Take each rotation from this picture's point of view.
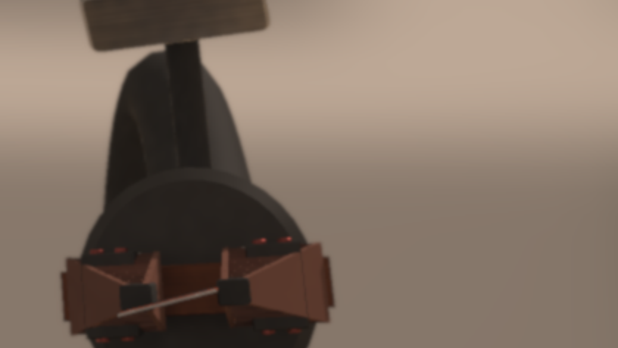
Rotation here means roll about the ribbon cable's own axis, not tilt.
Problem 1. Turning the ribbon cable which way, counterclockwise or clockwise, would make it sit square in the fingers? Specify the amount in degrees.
Clockwise, 10.7°

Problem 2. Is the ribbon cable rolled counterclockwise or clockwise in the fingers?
Counterclockwise
